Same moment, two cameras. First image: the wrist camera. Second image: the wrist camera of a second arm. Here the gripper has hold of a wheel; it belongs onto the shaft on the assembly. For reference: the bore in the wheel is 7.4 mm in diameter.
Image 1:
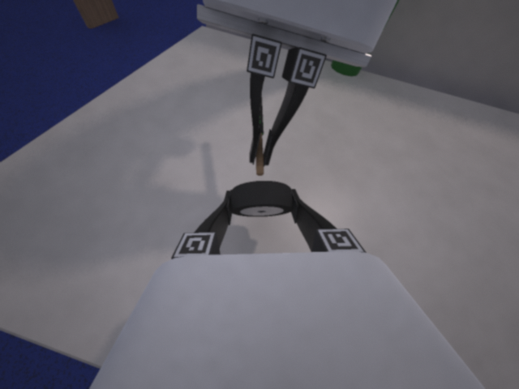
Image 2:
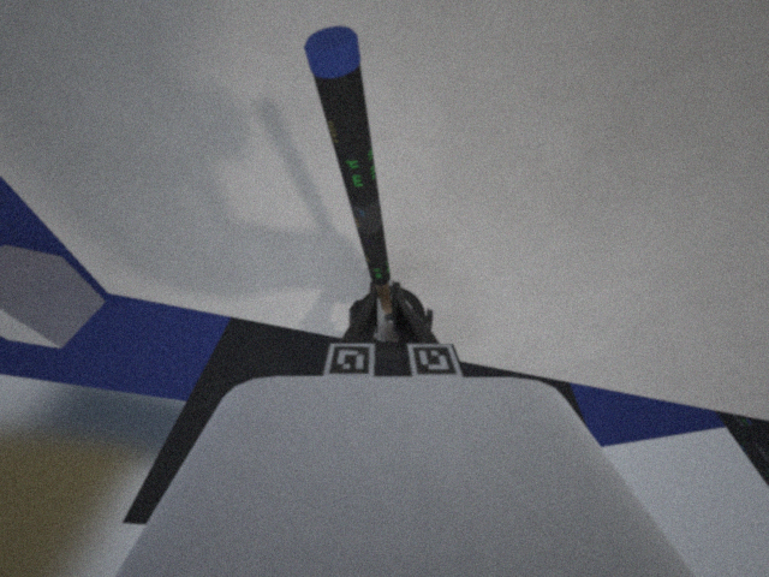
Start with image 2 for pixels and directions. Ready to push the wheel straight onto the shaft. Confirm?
Yes. It's lined up and straight, so slide it straight on.
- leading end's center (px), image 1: [261, 191]
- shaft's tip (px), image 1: [260, 174]
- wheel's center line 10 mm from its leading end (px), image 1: [261, 202]
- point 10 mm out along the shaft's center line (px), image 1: [260, 185]
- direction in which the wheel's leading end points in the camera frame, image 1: [-0.03, -0.96, 0.27]
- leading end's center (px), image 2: [389, 317]
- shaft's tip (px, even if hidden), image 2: [387, 308]
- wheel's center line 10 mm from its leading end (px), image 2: [390, 322]
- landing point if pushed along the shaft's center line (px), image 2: [387, 309]
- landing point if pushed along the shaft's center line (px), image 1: [260, 174]
